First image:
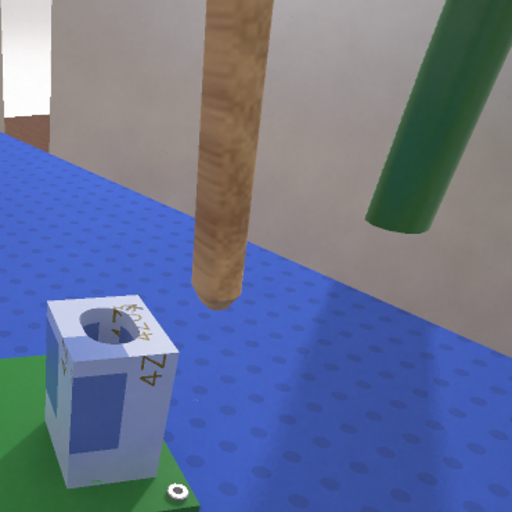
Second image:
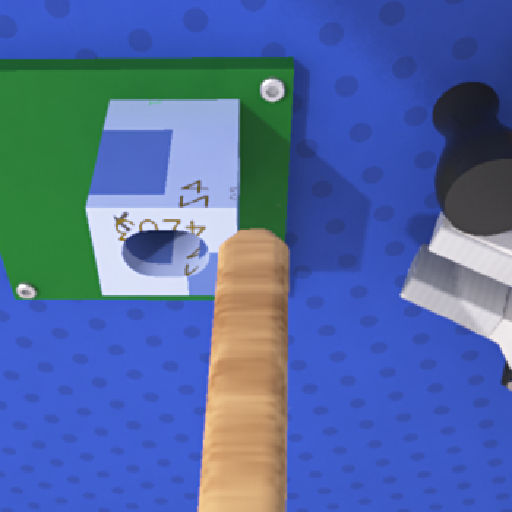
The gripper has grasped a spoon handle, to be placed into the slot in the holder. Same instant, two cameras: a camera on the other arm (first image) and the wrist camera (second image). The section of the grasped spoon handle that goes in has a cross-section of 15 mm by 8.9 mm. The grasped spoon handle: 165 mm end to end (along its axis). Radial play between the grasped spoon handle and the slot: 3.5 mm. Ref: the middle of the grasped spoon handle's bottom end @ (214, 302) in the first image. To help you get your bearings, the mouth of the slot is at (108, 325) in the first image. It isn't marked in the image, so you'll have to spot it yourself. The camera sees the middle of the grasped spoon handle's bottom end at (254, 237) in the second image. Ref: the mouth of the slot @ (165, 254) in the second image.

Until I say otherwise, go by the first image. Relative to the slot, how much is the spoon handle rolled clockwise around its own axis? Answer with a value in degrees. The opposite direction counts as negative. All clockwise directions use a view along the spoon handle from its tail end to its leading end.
-3
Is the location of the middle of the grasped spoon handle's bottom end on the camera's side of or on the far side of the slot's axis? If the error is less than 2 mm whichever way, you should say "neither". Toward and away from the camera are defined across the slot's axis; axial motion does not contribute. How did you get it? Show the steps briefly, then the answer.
The first image: leading end at (214, 302), slot at (108, 325)
The second image: leading end at (254, 237), slot at (165, 254)
Let g be the gap along the axis, d the offset away from the first image's camera, and s the offset to the right in the first image
s ≈ 26.8 mm
In the first image it looks 7.5 mm out along the axis: 0.88 g + 0.47 d - 0.04 s = 7.5
In the second image it looks 18.5 mm across the axis (right is positive): -0.97 d + 0.25 s = 18.5
Solving: g = 16.2 mm, d = -12.2 mm
Answer: camera's side
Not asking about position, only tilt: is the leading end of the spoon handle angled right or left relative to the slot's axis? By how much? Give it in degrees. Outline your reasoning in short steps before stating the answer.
Leading end at (214, 302)
50 mm back along its center line: (233, 64)
If it were straight, that would be at (266, 63)
The difference has a component of 32.5 px left
At about 5.3 px/mm, that's 32.5 / 5.3 = 6.1 mm
Its tail end leans asin(6.1 / 50) = 7° that way, so its leading end points right
Answer: right, 7°
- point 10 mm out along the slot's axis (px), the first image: (111, 292)
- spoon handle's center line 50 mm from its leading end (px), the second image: (244, 446)
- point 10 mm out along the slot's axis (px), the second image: (162, 282)
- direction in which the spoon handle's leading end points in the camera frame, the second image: [0.06, -0.82, 0.57]
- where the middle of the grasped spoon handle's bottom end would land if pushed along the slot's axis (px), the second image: (254, 190)
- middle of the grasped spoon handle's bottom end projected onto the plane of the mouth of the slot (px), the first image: (202, 358)
